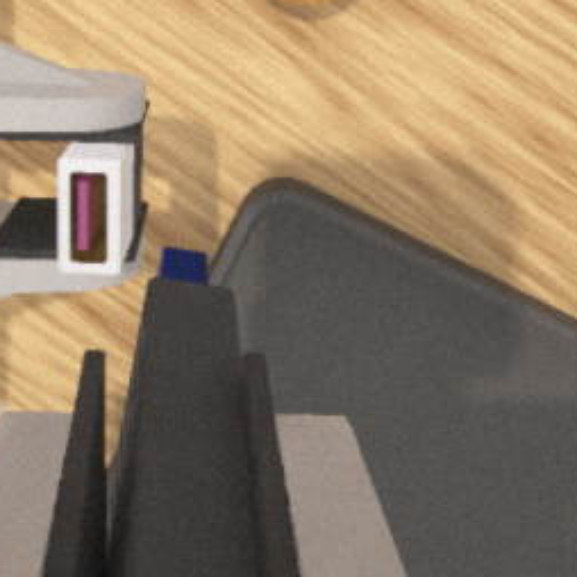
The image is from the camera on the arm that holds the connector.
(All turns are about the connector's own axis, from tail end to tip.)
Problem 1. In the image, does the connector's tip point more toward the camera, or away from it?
Away
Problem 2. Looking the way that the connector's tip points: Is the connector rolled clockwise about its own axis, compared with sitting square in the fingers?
Yes
